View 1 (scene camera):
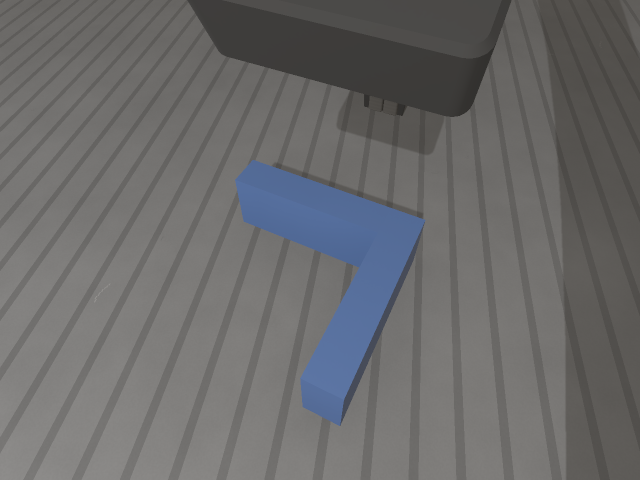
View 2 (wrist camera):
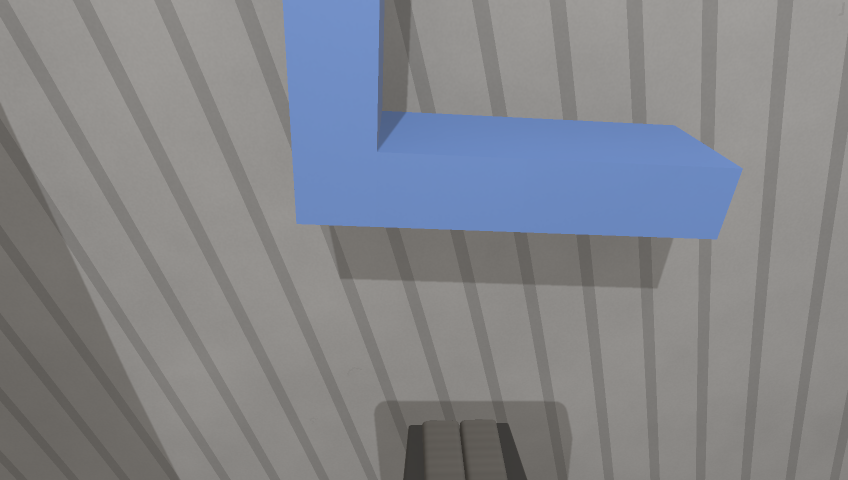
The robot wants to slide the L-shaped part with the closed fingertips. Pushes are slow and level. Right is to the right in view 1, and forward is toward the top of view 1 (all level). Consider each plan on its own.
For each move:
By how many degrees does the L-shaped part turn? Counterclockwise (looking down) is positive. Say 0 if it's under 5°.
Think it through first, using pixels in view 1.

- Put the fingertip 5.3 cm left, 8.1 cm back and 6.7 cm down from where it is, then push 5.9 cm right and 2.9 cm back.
Center of mass: [339, 261]
Path: [283, 308] to [407, 364]
Looking along the push, its line passes 3.1 cm right of the center of mass.
Pushing on the right turns it counterclockwise.
Answer: 27

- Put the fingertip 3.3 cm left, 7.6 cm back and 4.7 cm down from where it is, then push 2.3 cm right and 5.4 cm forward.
Center of mass: [339, 261]
Path: [323, 279] to [365, 198]
Looking along the push, its line passes 0.1 cm left of the center of mass.
That leaves almost no lever to turn it.
Answer: 0

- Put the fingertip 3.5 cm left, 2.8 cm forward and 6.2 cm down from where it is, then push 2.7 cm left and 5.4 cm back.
Center of mass: [339, 261]
Path: [319, 159] to [272, 221]
Looking along the push, its line passes 4.8 cm right of the center of mass.
Pushing on the right turns it counterclockwise.
Answer: 20

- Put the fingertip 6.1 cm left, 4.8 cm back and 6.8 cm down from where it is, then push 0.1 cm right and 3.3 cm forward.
Center of mass: [339, 261]
Path: [271, 256] to [277, 212]
Looking along the push, its line passes 3.7 cm left of the center of mass.
Pushing on the left turns it clockwise.
Answer: -14

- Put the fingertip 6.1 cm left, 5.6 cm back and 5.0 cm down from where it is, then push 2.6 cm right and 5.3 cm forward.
Center of mass: [339, 261]
Path: [268, 249] to [320, 176]
Looking along the push, its line passes 3.4 cm left of the center of mass.
Pushing on the left turns it clockwise.
Answer: -30
